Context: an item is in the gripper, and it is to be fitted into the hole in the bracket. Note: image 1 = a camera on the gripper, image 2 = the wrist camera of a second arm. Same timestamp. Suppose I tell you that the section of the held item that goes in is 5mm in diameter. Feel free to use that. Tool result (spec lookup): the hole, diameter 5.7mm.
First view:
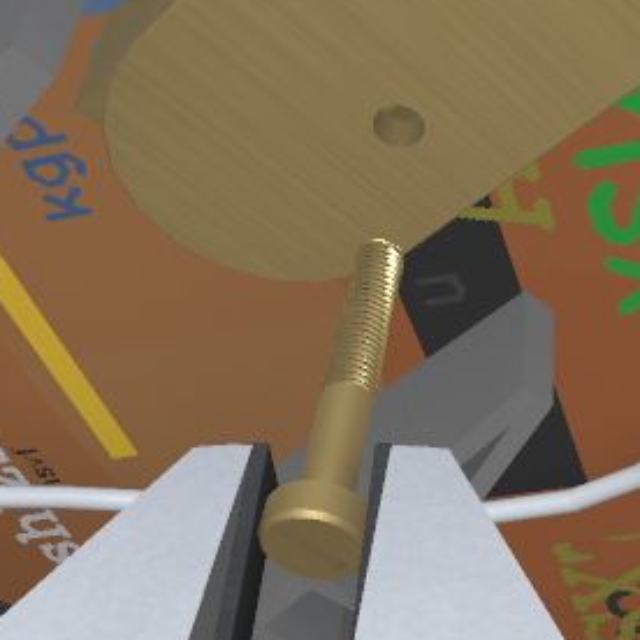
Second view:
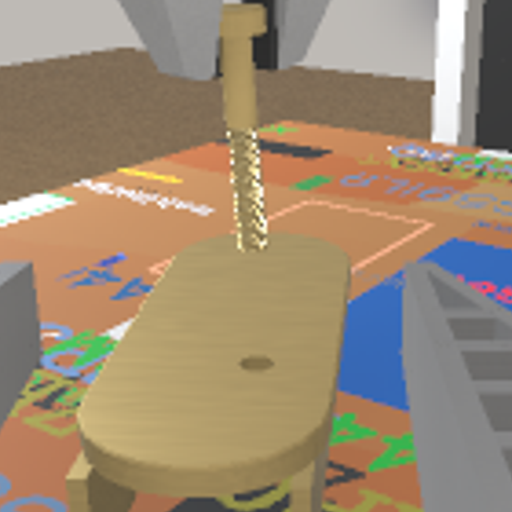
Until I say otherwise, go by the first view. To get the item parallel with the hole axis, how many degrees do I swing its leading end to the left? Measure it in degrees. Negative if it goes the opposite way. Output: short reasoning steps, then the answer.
Leading end at (380, 255)
30 mm back along its center line: (327, 483)
If it were straight, that would be at (349, 487)
The difference has a component of 22.1 px to the left
At about 11.52 px/mm, that's 22.1 / 11.52 = 1.9 mm
Its rear end leans asin(1.9 / 30) = 4° that way, so its leading end points to the right
So: 4
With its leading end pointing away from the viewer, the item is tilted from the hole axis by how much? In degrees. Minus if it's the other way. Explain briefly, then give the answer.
Leading end at (380, 255)
30 mm back along its center line: (327, 483)
If it were straight, that would be at (349, 487)
The difference has a component of 1.1 px toward the viewer
At about 7.08 px/mm, that's 1.1 / 7.08 = 0.2 mm
Its rear end leans asin(0.2 / 30) = 0° that way
So: 0
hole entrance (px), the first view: (398, 126)
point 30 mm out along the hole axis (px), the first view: (373, 319)
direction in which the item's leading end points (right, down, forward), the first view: [0.08, -0.75, 0.66]
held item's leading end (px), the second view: (253, 247)
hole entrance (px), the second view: (256, 363)
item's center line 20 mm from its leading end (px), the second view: (242, 124)
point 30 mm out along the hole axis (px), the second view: (252, 192)
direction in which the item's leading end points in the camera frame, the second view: [0.05, 0.91, 0.41]
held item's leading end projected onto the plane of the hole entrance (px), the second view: (256, 363)
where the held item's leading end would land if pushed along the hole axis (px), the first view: (397, 126)
